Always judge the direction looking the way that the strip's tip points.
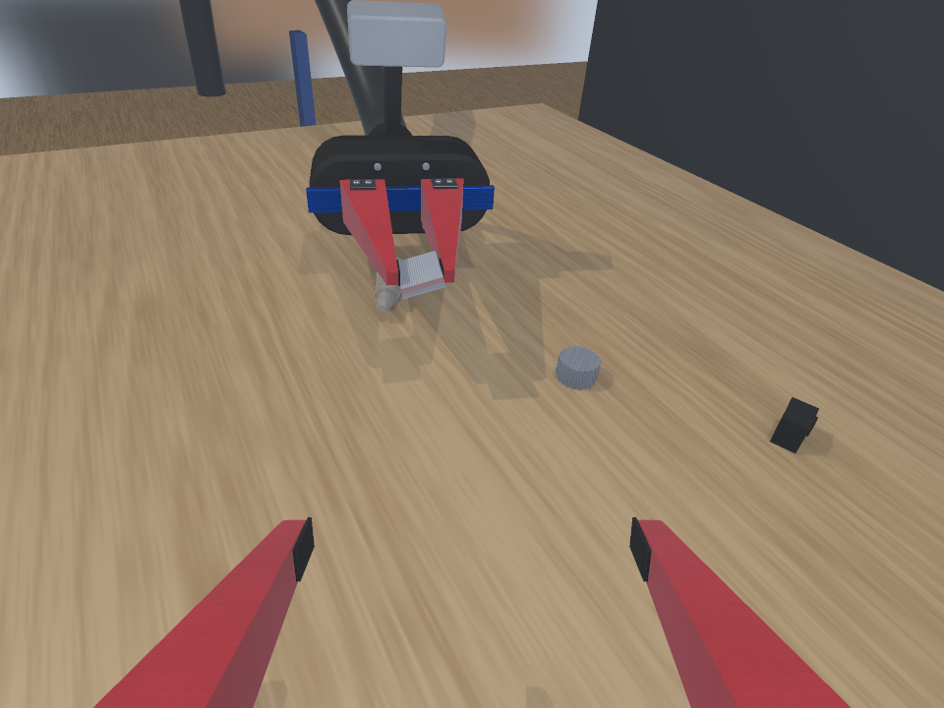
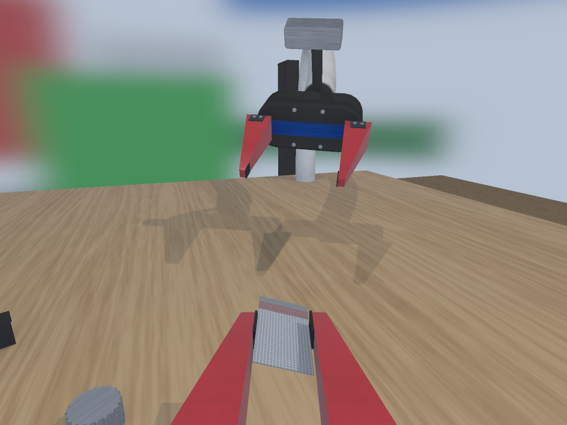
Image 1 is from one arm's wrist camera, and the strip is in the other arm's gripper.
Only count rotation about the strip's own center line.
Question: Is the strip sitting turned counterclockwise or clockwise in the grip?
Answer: Clockwise
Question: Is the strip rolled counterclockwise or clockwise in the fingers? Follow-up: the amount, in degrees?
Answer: Clockwise, 15 degrees
